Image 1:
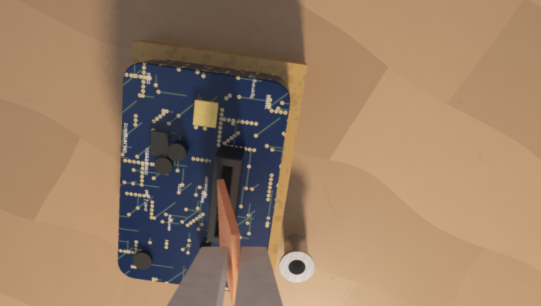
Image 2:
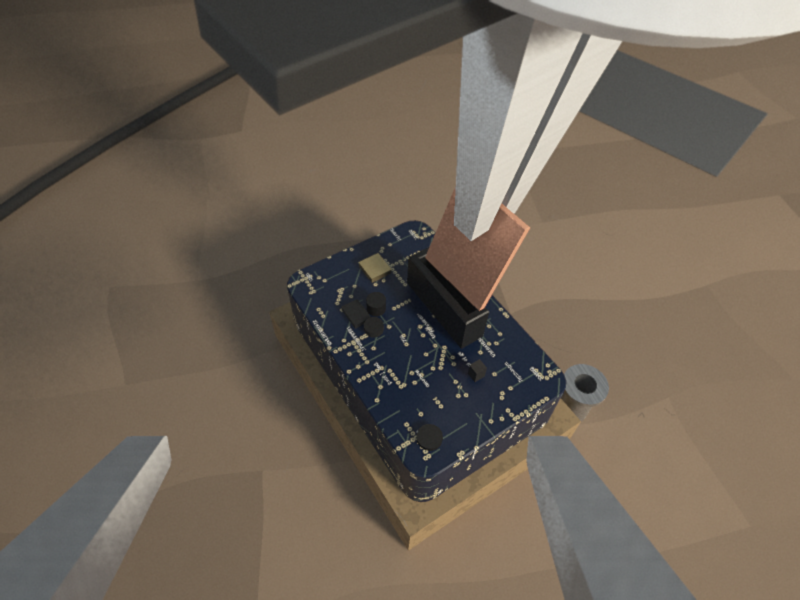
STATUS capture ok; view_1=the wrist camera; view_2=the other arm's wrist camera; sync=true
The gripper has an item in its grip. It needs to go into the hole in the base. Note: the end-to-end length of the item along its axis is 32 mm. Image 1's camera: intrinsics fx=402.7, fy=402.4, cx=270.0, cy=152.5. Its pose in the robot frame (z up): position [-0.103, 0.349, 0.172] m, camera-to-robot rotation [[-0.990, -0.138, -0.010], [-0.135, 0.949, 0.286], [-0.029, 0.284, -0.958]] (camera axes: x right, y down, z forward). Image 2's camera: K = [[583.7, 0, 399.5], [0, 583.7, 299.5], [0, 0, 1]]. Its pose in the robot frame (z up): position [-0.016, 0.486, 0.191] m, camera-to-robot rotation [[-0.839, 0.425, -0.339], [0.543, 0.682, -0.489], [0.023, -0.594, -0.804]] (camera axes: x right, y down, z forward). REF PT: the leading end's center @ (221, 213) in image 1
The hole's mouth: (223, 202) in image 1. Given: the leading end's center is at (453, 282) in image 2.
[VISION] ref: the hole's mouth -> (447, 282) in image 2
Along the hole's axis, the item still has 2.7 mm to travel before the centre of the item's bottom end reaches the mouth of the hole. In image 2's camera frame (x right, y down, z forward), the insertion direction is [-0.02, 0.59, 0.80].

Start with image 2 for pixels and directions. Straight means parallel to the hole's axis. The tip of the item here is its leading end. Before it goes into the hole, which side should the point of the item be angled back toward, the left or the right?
It should be angled back toward the right.
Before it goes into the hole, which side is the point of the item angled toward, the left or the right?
It's angled toward the left.
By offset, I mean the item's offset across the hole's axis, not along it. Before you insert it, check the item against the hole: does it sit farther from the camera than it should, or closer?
Closer
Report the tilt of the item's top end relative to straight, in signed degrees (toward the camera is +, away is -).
-9°
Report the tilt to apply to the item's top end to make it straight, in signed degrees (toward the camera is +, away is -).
+9°
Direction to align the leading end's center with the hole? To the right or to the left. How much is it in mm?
Left, 1.8 mm
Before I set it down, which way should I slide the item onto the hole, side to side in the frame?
Left
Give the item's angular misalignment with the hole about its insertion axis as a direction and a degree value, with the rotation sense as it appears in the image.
anticlockwise 8 deg
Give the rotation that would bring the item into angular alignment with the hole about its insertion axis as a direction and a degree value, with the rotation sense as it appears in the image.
clockwise 8 deg
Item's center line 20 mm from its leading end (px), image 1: (230, 248)
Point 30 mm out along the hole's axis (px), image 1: (206, 249)
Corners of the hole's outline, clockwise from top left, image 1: (222, 165), (232, 166), (224, 237), (214, 236)
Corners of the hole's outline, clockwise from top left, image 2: (420, 258), (428, 253), (477, 308), (468, 313)
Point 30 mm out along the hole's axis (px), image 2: (457, 212)
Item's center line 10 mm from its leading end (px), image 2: (465, 259)
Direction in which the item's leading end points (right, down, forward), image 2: [-0.27, 0.65, 0.71]
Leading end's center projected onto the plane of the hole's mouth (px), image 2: (452, 288)
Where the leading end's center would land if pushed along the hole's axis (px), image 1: (222, 209)
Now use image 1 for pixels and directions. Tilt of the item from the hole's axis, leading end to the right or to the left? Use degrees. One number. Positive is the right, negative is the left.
-16
